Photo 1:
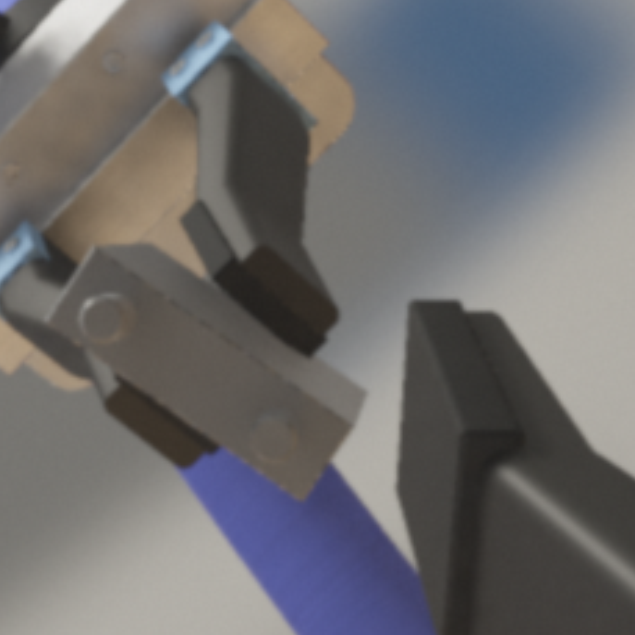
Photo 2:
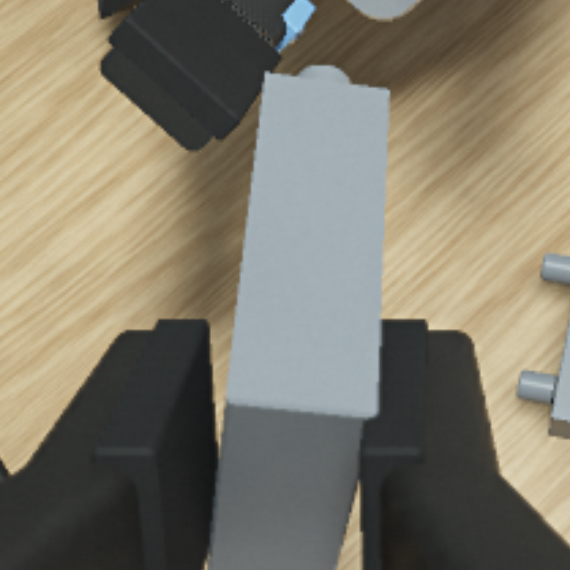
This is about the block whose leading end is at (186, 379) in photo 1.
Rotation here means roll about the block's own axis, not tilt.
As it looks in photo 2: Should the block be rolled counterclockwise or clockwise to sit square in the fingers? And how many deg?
11 degrees counterclockwise

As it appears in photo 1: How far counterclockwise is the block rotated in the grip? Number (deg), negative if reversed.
11

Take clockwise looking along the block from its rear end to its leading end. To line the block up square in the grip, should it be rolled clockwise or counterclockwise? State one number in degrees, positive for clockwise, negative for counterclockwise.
-11
